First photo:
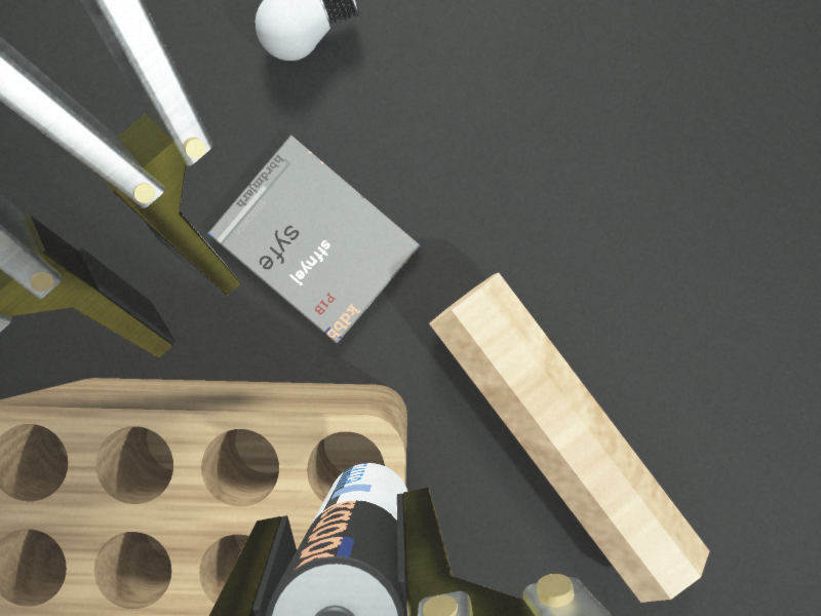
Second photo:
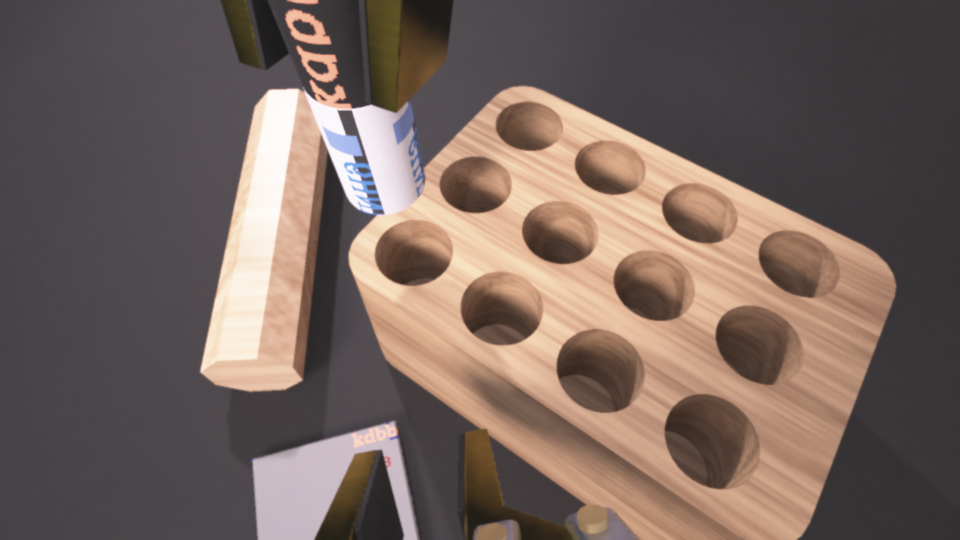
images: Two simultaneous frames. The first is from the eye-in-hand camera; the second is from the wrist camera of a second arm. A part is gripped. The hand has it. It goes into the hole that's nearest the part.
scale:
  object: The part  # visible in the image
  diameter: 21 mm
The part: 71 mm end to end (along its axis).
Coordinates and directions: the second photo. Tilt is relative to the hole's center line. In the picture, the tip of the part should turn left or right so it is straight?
left
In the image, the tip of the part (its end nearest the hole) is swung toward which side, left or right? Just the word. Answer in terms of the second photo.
right
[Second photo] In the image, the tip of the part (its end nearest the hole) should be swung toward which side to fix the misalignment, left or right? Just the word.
left
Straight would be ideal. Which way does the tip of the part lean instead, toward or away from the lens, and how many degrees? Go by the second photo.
Away from the lens, 2°
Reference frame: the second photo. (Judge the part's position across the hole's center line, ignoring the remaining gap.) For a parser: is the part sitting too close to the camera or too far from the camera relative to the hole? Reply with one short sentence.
It is too far from the camera.
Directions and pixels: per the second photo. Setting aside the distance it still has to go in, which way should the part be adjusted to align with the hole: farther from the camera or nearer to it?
Nearer
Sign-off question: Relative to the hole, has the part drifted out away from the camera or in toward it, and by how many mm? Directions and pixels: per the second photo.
Out away from the camera, 7.7 mm
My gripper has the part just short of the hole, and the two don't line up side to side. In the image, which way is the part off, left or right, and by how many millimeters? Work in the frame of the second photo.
Left, 4.0 mm
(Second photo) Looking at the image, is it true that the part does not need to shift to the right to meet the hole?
No
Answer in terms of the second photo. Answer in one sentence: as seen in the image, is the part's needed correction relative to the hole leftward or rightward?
Its needed correction is rightward.
